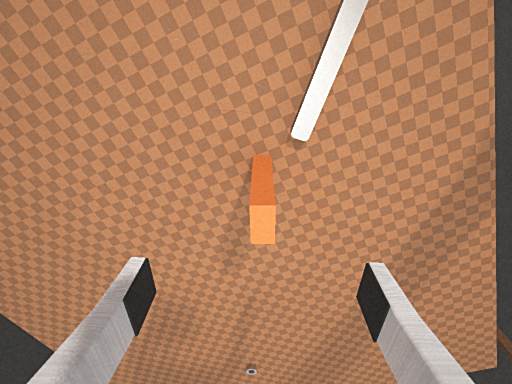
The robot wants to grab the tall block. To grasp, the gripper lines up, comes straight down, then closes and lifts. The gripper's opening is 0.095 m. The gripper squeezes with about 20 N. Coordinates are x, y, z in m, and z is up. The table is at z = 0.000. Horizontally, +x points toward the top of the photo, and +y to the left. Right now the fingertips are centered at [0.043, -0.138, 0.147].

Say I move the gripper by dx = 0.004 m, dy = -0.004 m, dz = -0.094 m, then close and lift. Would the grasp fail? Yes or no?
No

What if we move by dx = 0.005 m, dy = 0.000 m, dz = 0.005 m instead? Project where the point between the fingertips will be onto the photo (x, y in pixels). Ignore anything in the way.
[256, 278]

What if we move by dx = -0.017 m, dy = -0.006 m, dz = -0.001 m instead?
[269, 301]

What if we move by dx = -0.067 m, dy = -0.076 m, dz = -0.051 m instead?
[359, 290]

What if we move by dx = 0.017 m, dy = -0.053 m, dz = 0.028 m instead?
[416, 307]
